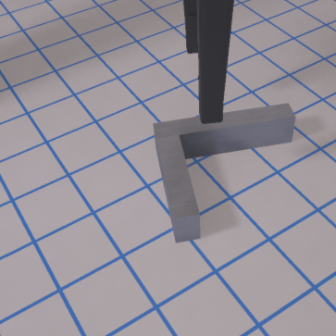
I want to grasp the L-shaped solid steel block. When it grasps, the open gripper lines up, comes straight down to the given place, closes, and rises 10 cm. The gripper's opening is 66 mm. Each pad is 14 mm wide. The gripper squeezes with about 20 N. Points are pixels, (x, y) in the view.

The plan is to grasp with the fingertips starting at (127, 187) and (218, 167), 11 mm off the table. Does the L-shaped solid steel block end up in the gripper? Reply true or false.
true
